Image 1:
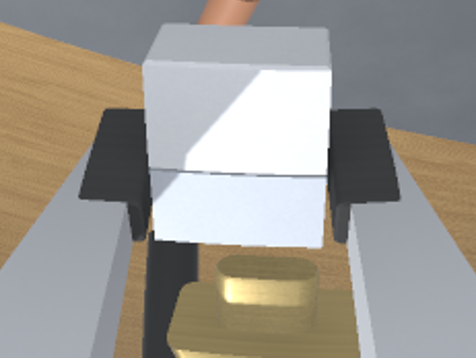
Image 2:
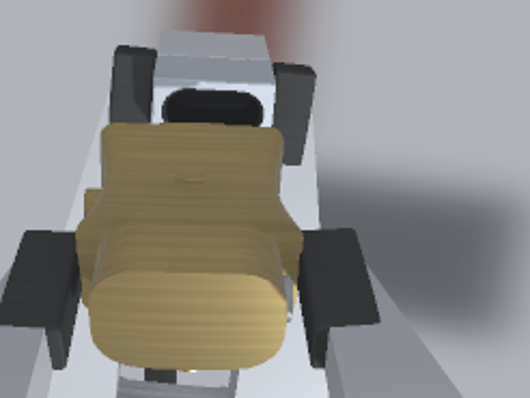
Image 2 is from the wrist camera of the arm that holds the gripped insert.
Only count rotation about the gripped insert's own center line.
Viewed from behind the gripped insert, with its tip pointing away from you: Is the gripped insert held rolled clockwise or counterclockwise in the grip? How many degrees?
Clockwise, 2°

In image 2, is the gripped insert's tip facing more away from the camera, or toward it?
Away
